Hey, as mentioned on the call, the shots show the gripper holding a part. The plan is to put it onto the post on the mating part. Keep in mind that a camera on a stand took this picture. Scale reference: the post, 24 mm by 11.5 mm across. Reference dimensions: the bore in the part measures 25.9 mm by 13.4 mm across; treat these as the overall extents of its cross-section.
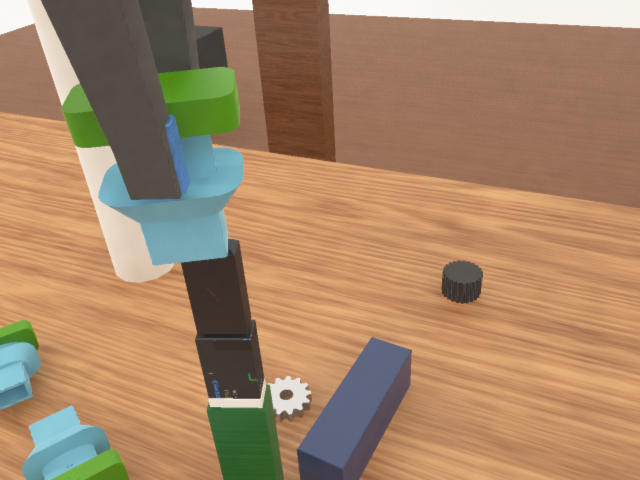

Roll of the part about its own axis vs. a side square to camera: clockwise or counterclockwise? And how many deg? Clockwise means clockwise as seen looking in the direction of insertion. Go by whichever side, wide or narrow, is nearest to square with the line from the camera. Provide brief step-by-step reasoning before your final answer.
Across its lower end, its midline runs from (154, 252) to (228, 243)
Square to the camera, that would run from (154, 257) to (227, 239)
So it's rolled about 12° clockwise
So: clockwise, 12 degrees
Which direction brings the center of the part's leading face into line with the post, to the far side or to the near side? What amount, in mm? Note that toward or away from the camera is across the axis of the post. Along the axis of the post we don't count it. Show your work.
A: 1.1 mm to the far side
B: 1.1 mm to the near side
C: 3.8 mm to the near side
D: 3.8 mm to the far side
Lower end at (191, 248), post at (208, 244)
Gap along the axis ≈ 2.3 mm
Pushed straight on, it lands at (192, 252)
Its miss has a component of 4.9 px to the near side
Scale that way ≈ 1.28 px/mm
Offset = 4.9 / 1.28 = 3.8 mm
So: D
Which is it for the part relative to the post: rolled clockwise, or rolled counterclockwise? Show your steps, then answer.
Across its lower end, its midline runs from (154, 252) to (228, 243)
Matched to the post, that would run from (155, 248) to (227, 247)
So it's rolled about 9° counterclockwise
So: counterclockwise
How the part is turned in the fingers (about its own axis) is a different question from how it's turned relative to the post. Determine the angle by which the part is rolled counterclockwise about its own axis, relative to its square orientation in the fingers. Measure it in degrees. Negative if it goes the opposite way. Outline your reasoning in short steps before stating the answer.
Across its lower end, its midline runs from (154, 252) to (228, 243)
Square in the fingers, that would run from (155, 248) to (227, 247)
So it's rolled about 9° counterclockwise
So: 9
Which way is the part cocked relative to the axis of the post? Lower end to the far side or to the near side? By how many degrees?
far side, 4 degrees
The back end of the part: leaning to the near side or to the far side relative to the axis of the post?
near side
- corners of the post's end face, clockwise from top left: (188, 239), (233, 239), (229, 248), (183, 249)
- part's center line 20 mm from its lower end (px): (181, 209)
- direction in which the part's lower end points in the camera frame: [0.07, 0.78, 0.62]
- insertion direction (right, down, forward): [0.06, 0.82, 0.56]
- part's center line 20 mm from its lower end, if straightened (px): (182, 207)
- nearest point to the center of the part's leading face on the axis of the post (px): (207, 239)
